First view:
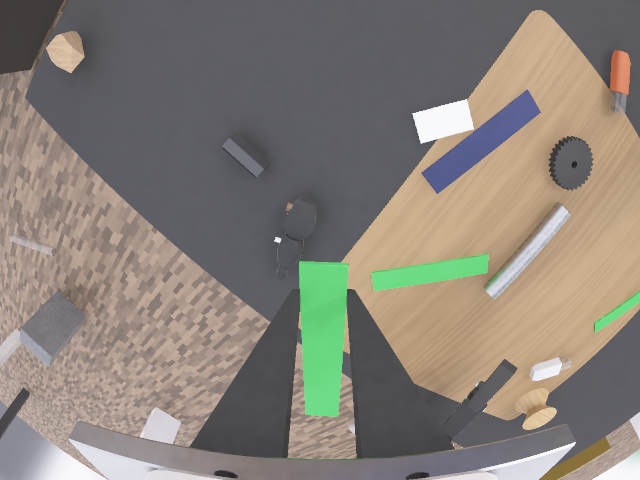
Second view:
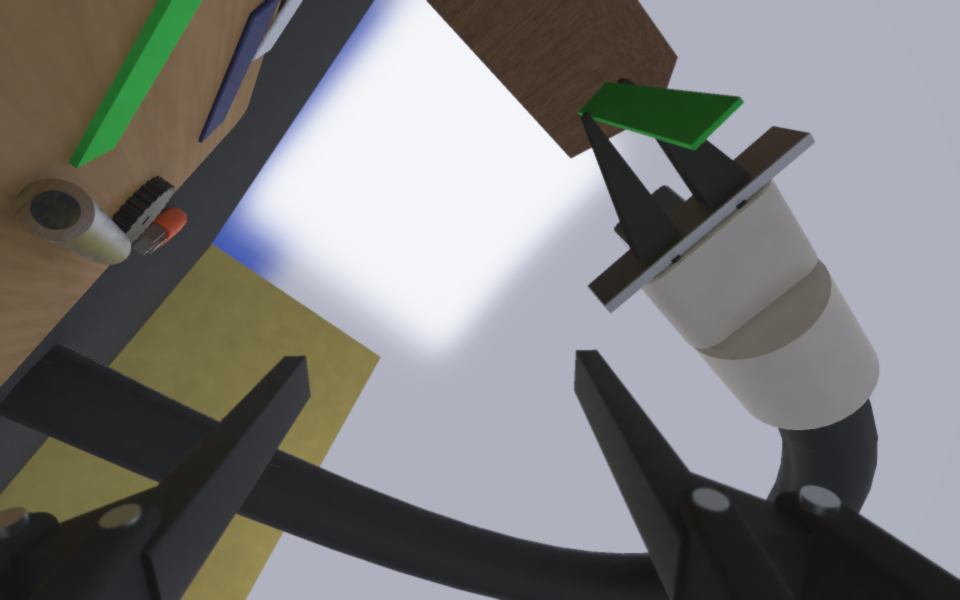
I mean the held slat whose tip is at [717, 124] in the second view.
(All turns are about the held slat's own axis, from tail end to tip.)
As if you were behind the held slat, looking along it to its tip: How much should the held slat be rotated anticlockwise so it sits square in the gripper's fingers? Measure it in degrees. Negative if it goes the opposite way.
3

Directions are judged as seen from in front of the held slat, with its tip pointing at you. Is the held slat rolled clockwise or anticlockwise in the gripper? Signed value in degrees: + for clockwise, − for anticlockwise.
-3

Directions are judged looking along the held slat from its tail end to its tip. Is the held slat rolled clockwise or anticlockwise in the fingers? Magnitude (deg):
3° clockwise

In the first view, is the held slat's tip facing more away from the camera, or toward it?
away
